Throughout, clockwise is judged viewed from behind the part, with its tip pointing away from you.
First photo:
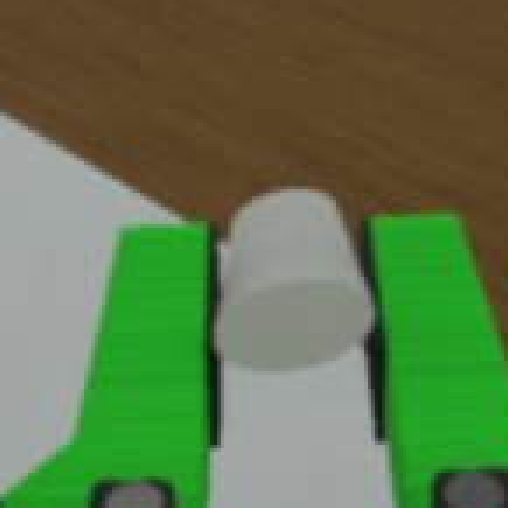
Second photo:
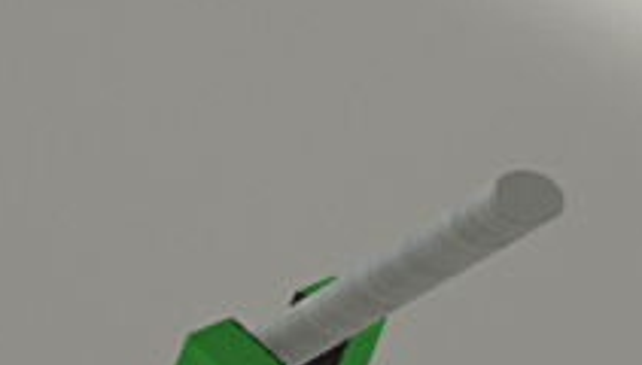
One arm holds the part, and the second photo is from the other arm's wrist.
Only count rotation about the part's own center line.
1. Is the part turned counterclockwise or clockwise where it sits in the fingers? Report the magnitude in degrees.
10° counterclockwise
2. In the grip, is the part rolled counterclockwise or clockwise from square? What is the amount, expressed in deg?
10° counterclockwise
